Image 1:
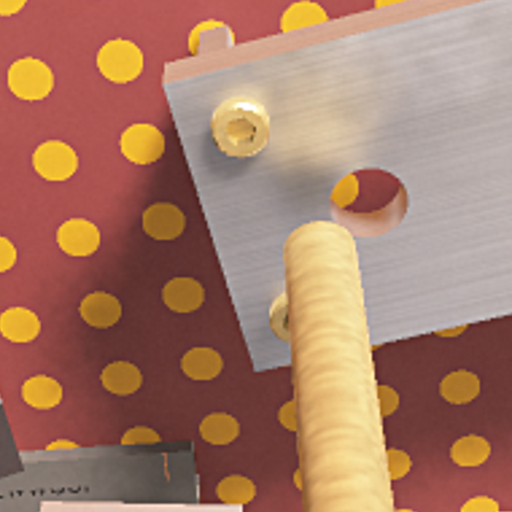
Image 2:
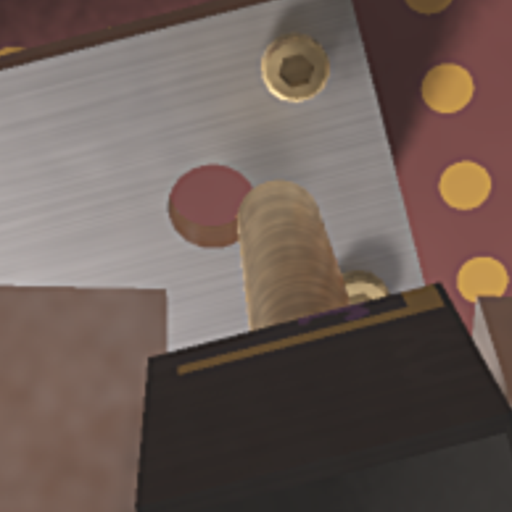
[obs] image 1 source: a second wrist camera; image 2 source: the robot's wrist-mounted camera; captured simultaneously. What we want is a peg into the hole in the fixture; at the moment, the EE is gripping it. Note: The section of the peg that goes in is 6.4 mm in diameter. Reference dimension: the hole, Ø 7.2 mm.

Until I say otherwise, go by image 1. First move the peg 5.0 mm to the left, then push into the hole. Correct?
Not yet. That move goes the wrong way. Swing the peg's tail end 9° toward the viewer, pivoting on its tip. Move the peg 5.0 mm to the right. Then guide it straight in.
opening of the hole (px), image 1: (368, 203)
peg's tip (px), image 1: (319, 250)
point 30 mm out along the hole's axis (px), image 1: (409, 399)
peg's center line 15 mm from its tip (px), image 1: (332, 369)
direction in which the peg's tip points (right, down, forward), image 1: [-0.01, -0.60, 0.80]
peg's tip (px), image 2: (279, 221)
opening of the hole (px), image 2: (212, 206)
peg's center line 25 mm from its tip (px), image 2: (300, 317)
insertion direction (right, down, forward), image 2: [0.02, -0.21, 0.98]
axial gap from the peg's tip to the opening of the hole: 6.2 mm
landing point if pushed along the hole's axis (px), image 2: (274, 191)
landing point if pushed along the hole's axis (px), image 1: (314, 216)
